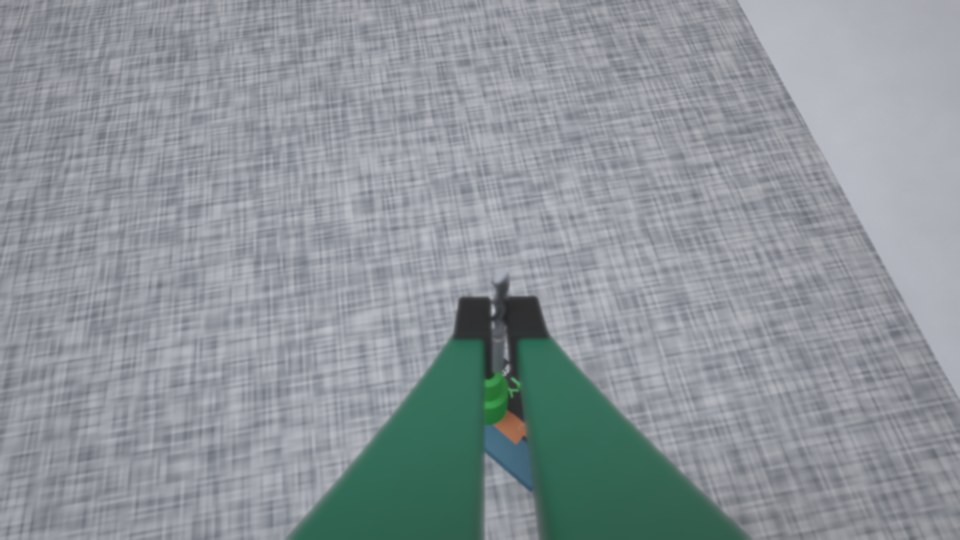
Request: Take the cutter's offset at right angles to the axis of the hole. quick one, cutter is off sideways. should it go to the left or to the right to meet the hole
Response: to the left
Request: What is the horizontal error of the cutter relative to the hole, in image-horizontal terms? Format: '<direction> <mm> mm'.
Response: right 2 mm
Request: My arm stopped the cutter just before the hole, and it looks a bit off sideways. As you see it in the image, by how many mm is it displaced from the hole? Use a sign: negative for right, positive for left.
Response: -2 mm
